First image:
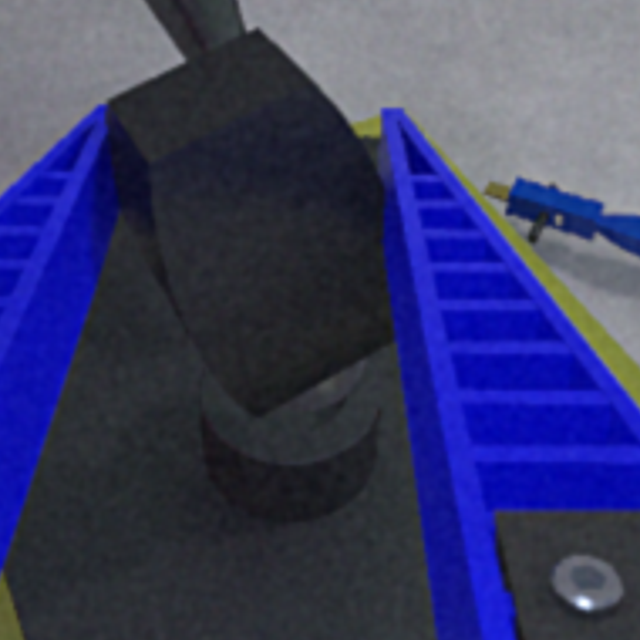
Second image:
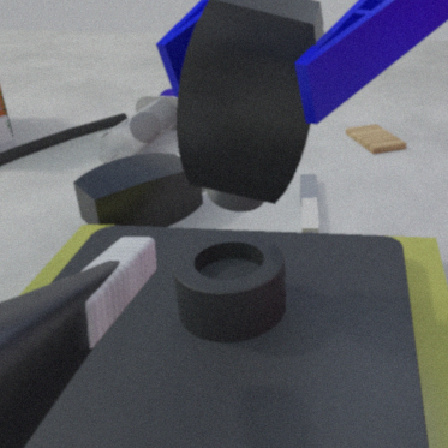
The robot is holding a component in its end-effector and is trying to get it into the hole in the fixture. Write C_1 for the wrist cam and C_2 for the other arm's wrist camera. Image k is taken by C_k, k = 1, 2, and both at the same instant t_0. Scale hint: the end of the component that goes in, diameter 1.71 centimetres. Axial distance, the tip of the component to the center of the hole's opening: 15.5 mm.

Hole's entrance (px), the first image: [290, 386]
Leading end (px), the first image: [312, 369]
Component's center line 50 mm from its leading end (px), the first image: [216, 115]
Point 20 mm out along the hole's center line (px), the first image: [290, 304]
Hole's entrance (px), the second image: [229, 259]
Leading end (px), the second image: [236, 194]
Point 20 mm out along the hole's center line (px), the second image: [223, 195]
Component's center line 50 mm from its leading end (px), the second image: [265, 18]
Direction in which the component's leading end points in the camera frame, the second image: [-0.21, 0.78, 0.59]
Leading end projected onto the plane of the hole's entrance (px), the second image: [239, 241]
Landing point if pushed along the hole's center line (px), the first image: [310, 431]
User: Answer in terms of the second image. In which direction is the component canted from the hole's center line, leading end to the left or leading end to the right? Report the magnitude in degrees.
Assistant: Left, 11 degrees
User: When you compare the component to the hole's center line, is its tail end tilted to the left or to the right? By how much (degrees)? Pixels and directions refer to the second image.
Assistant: Right, 11 degrees
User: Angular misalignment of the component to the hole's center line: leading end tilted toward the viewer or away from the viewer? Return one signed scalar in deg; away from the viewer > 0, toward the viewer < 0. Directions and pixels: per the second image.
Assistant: 11
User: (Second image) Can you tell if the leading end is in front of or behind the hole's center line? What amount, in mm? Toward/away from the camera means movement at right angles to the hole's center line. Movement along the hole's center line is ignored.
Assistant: Behind, 9.4 mm
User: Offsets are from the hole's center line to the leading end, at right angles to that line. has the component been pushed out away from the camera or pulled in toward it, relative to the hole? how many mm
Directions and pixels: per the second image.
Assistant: pushed out away from the camera, 9.4 mm
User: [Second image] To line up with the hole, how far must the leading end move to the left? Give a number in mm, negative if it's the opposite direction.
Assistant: 3.4
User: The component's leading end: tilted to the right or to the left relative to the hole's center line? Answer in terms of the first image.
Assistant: Right
